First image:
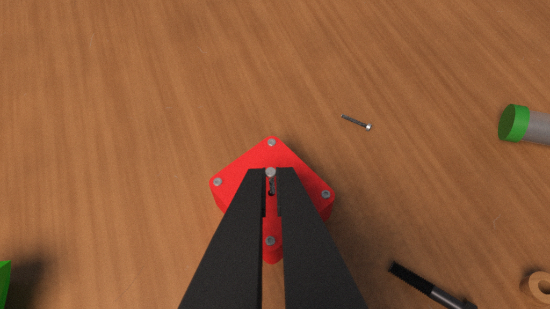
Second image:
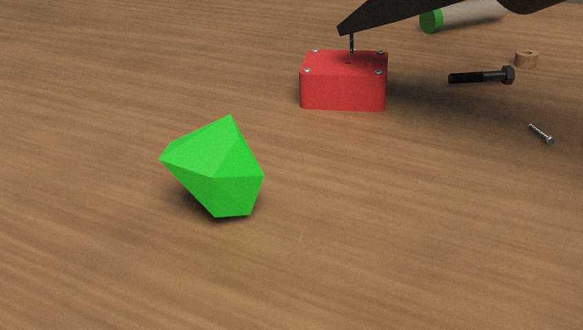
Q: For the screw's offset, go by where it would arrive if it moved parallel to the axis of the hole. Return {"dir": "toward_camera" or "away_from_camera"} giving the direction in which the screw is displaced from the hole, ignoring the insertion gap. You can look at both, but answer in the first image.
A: {"dir": "toward_camera"}
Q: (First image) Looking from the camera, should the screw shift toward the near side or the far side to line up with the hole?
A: Far side
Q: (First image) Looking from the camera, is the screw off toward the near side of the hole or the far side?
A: Near side
